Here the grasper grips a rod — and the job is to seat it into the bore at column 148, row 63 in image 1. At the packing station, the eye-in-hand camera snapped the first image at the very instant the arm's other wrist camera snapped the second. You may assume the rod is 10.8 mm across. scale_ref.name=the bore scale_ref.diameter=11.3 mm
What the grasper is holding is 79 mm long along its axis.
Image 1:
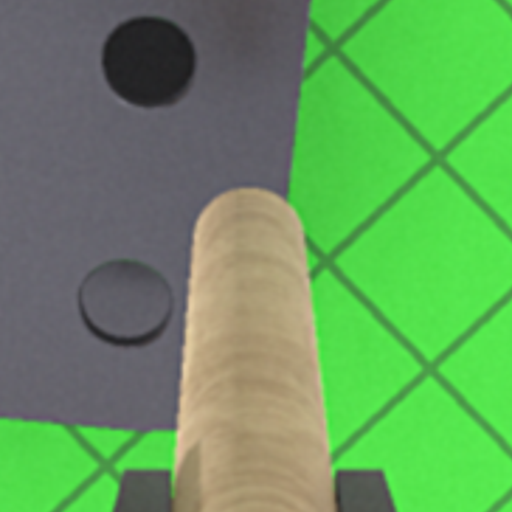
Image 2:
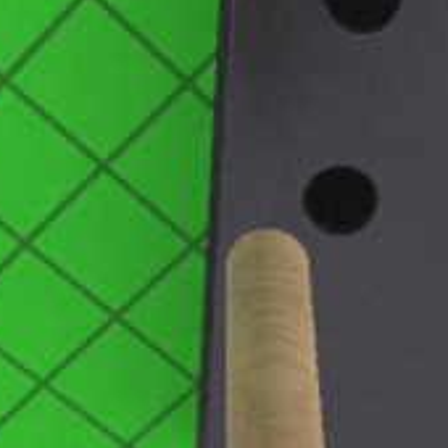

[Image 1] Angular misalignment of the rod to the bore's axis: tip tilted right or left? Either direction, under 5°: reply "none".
none

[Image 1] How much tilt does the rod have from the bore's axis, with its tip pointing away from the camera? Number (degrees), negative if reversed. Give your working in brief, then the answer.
If it were straight, the rod would be seen about 21° from end-on
It's seen about 18° from end-on
Its tail end leans 21 - 18 = 3° toward the camera, so its tip points away from the camera
Answer: 3

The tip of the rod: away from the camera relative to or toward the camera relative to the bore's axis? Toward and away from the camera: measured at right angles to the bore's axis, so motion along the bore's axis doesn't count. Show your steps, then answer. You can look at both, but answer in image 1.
Image 1: tip at (248, 236), bore at (148, 63)
Image 2: tip at (267, 261), bore at (340, 202)
Let g be the gap along the axis, d the offset away from image 1's camera, and s the offset to the right in image 1
s ≈ 12.1 mm
In image 1 it looks 15.0 mm out along the axis: 0.27 g + 0.96 d - 0.11 s = 15.0
In image 2 it looks 6.2 mm out along the axis: 0.38 g - 0.91 d - 0.18 s = 6.2
Solving: g = 37.5 mm, d = 6.5 mm
Answer: Away

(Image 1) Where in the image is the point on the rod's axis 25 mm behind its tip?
(250, 332)

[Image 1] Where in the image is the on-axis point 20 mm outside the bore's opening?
(139, 112)

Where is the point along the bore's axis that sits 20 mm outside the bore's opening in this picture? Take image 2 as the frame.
(347, 257)

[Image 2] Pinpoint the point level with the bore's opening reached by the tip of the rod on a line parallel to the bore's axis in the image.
(264, 157)

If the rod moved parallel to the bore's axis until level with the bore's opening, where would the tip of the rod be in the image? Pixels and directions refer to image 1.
(245, 122)
